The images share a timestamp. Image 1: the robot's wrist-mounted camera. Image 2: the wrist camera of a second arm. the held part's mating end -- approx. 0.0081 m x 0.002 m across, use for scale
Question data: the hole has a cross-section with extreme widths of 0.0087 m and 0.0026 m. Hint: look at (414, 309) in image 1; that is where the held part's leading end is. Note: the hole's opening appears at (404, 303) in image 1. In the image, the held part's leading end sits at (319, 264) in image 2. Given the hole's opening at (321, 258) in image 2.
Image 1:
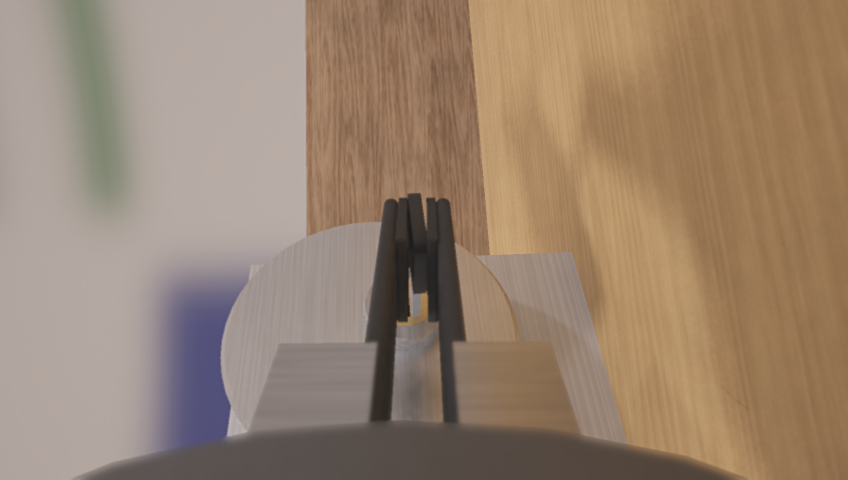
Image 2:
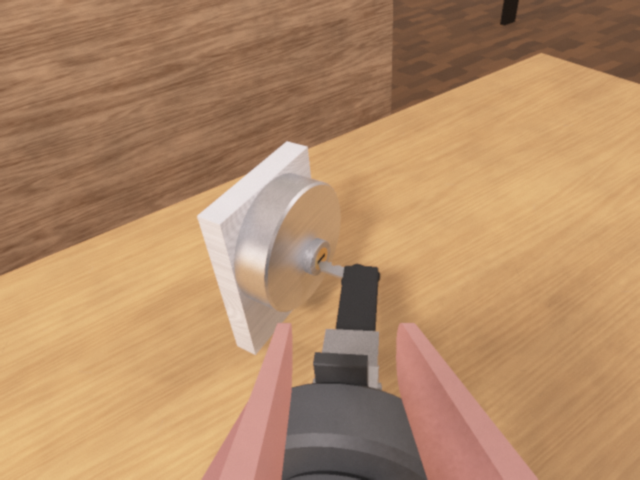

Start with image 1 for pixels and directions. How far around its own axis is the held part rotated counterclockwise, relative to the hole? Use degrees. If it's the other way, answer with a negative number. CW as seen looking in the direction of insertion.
2

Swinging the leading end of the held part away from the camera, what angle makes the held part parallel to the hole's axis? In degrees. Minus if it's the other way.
0

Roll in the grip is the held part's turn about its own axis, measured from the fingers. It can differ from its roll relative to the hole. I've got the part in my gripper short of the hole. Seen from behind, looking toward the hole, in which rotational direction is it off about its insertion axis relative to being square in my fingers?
Counter-clockwise

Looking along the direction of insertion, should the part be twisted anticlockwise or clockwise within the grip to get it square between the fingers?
clockwise

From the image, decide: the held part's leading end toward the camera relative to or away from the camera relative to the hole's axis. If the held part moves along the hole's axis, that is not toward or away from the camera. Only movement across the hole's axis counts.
Toward

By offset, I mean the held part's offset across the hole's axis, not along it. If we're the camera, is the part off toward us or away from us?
toward us
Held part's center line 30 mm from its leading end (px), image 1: (416, 237)
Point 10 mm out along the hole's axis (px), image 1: (404, 281)
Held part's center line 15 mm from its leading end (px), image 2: (341, 272)
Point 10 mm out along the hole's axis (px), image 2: (335, 263)
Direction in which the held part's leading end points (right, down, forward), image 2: [-0.85, -0.30, 0.44]
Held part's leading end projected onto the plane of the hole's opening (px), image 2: (319, 263)
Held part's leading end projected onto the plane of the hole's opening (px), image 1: (414, 310)
